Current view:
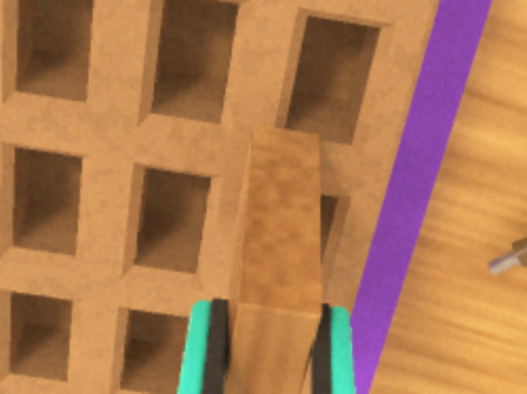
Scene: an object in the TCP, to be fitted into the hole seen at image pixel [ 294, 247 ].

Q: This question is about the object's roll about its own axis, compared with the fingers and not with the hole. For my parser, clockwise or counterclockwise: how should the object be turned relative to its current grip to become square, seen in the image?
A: counterclockwise
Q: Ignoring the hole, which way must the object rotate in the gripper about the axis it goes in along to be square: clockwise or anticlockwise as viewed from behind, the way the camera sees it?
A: anticlockwise
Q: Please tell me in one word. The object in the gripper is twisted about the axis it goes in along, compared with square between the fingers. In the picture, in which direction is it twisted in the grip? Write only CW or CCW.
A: CW
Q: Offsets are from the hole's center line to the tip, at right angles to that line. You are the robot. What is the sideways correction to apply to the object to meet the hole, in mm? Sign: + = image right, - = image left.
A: +3.8 mm
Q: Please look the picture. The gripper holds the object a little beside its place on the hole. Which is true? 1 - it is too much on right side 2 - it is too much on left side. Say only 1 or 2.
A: 2
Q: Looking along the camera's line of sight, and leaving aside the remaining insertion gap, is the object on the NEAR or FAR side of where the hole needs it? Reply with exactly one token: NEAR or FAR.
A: NEAR
